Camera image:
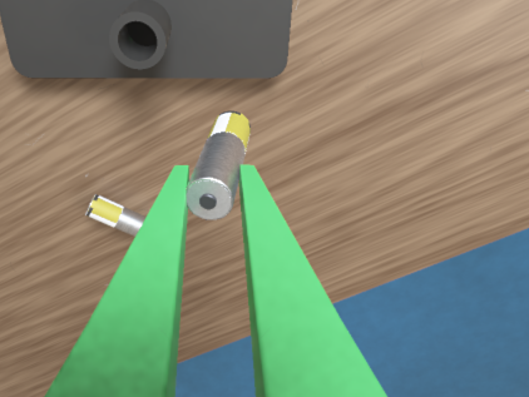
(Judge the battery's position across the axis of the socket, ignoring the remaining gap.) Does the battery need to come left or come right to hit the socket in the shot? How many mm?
Left, 42 mm
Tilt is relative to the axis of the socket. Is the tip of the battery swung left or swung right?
It's swung right.
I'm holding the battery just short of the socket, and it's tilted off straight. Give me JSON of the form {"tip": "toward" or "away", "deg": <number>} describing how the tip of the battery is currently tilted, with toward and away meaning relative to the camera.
{"tip": "toward", "deg": 2}
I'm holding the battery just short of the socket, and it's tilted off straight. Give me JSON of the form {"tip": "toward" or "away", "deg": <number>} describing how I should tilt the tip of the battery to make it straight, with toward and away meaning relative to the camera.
{"tip": "away", "deg": 2}
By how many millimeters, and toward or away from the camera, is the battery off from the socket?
15 mm away from the camera.
